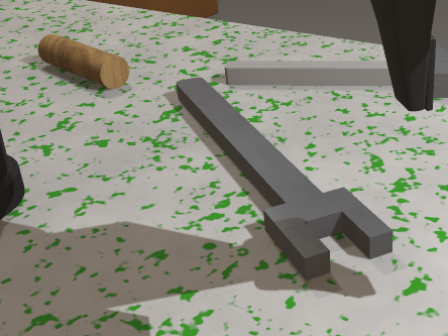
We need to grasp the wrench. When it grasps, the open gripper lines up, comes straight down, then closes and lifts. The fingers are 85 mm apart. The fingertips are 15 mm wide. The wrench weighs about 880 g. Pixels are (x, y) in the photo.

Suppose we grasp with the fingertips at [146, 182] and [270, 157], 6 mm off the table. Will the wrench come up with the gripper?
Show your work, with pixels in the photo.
Way in: a finger hits the wrench at [274, 151].
Answer: No
